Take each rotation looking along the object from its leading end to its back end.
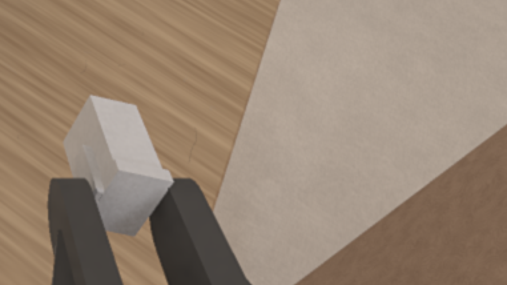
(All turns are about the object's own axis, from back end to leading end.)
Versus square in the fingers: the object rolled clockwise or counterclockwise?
counterclockwise

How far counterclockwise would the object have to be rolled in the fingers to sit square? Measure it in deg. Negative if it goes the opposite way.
-17
